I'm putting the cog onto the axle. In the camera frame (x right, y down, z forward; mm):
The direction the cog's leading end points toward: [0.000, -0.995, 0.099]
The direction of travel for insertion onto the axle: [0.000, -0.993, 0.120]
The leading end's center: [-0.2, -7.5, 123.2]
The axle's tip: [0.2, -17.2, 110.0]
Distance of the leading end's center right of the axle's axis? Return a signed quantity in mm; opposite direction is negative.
-0.4
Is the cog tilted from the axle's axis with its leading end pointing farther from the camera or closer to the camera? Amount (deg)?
1 degree closer
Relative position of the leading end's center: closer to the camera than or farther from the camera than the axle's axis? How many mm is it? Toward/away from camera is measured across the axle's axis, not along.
14.4 mm farther
